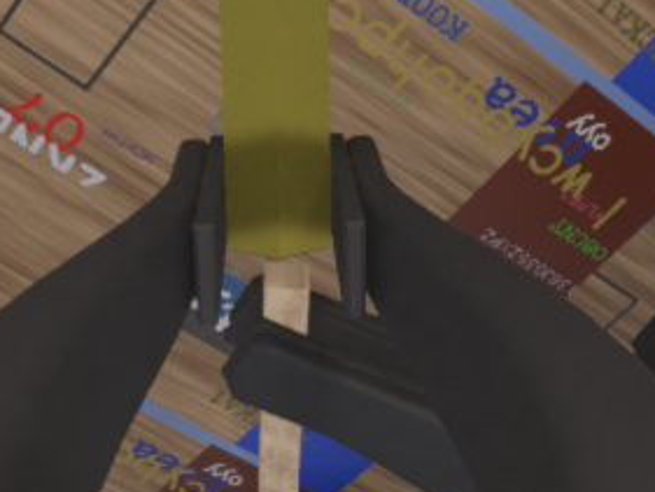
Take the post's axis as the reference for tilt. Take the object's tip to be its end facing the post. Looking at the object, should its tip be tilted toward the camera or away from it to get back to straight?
away
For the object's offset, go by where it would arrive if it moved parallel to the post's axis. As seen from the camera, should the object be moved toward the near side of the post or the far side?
far
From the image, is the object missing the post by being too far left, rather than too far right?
Yes
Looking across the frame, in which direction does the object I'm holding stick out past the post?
To the left.
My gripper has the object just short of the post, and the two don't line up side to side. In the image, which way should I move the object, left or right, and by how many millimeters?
Right, 1 mm
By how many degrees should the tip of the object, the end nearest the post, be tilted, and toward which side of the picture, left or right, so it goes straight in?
3.5° to the left
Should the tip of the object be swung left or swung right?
It should be swung left.
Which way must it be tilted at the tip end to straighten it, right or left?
left
